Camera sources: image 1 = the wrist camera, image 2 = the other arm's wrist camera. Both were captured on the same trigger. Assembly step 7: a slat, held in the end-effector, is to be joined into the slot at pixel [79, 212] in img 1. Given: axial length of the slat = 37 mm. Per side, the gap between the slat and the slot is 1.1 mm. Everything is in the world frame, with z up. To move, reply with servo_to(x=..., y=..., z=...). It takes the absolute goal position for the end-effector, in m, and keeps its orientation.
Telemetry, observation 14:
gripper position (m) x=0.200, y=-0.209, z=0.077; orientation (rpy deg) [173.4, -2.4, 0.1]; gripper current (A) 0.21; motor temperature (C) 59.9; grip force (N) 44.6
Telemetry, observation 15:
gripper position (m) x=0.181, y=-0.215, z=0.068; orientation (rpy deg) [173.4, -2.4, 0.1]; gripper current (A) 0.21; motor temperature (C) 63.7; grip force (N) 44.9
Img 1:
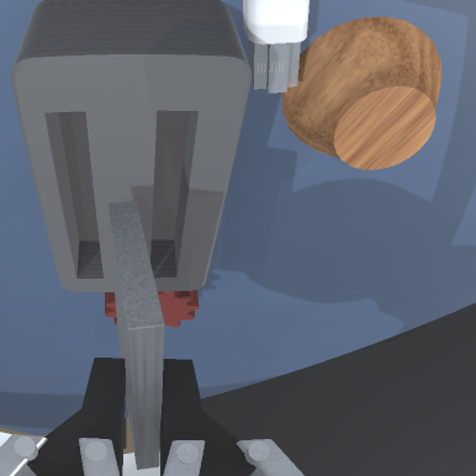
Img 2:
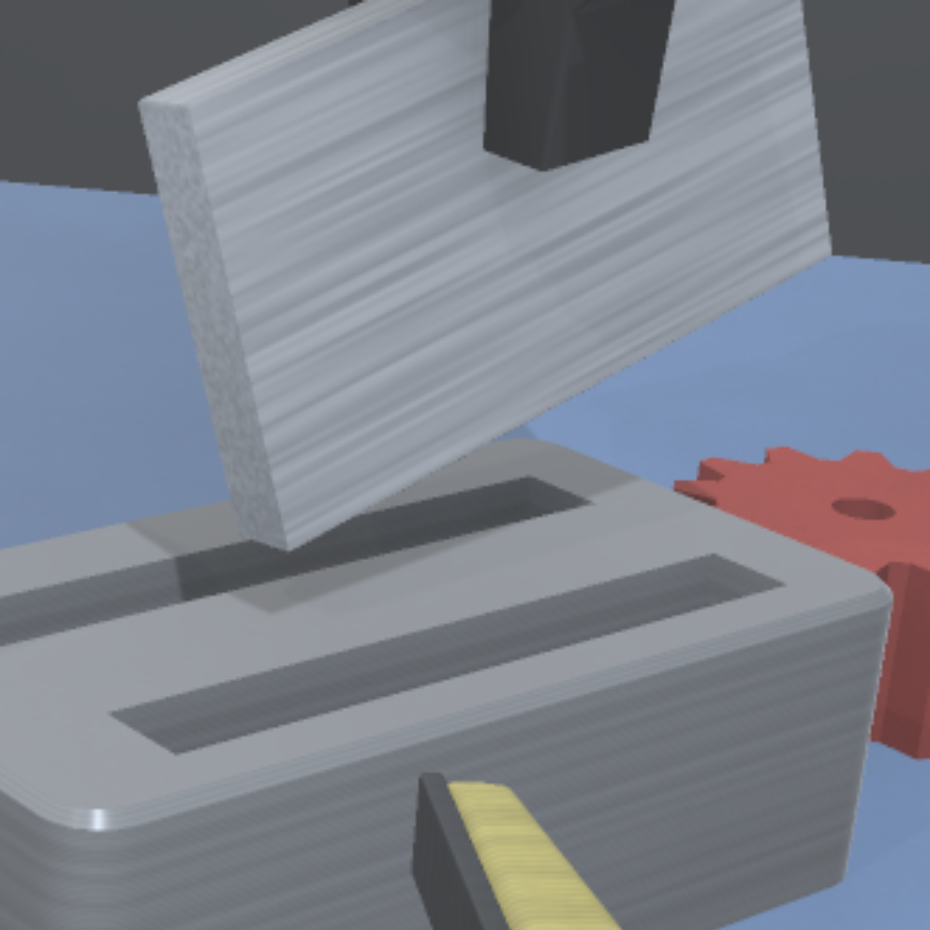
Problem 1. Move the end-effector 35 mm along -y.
servo_to(x=0.181, y=-0.250, z=0.068)

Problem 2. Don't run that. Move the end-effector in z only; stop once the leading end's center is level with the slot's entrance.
servo_to(x=0.181, y=-0.215, z=0.052)

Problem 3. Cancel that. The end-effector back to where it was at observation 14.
servo_to(x=0.200, y=-0.209, z=0.077)

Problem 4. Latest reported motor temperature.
63.7 C
